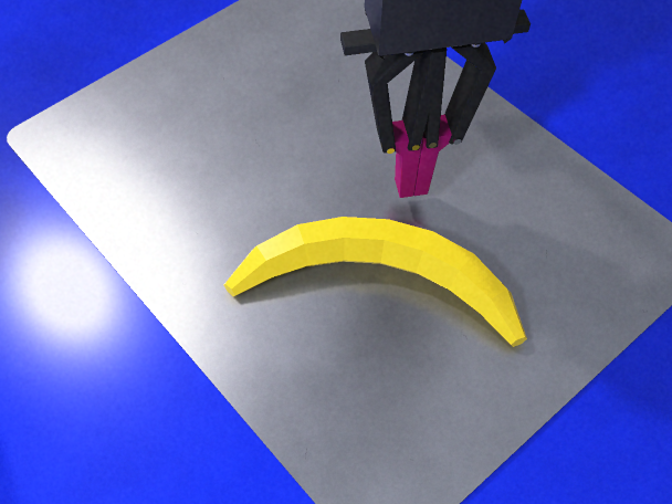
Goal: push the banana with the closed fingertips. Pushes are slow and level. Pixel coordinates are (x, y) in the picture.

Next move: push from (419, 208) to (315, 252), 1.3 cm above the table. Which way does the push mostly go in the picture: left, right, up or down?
left

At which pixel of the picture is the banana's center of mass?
(381, 258)

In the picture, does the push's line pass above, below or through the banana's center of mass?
Above it

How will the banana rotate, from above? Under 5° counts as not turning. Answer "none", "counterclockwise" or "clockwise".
counterclockwise
